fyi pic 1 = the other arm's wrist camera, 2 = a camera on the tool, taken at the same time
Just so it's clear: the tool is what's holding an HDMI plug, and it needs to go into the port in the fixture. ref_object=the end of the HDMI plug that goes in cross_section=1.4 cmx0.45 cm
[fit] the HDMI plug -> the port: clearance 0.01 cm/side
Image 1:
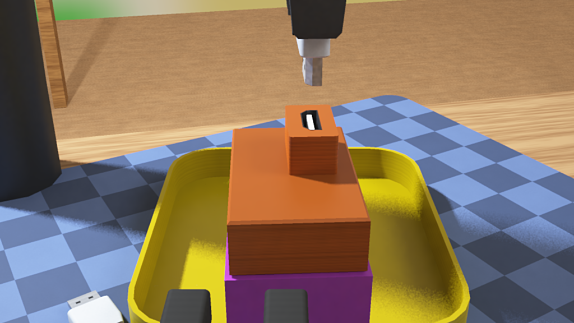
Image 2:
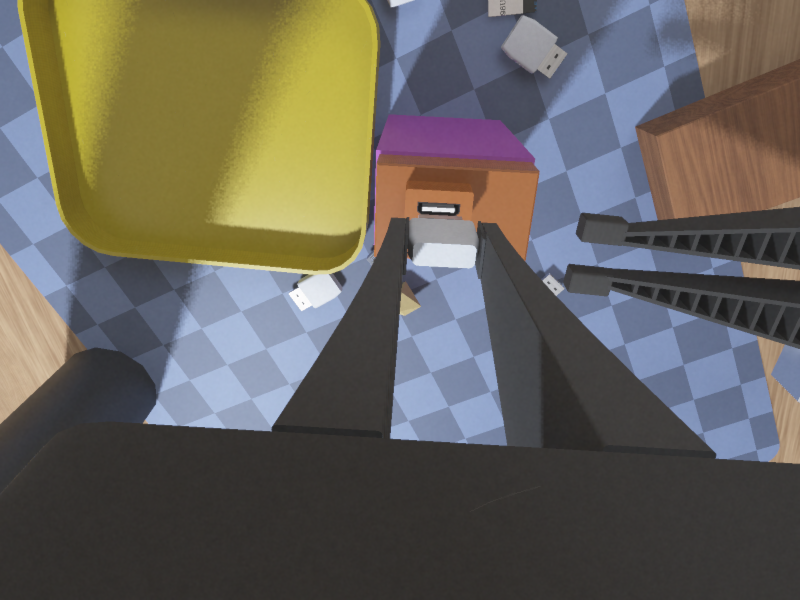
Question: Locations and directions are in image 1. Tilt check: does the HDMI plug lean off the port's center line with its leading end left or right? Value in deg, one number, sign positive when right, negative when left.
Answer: 0
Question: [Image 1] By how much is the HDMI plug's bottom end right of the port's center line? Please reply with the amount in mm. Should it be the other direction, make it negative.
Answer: 0
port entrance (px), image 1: [310, 119]
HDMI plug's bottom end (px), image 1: [311, 77]
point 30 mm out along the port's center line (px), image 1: [312, 18]
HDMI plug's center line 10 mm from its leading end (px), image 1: [312, 43]
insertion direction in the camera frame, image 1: [0.00, 0.89, 0.45]
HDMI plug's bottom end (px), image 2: [439, 221]
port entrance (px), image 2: [438, 210]
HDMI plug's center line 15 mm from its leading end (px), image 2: [441, 237]
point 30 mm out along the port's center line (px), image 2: [441, 239]
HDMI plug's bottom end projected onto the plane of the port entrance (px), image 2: [438, 210]
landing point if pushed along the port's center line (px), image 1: [310, 119]
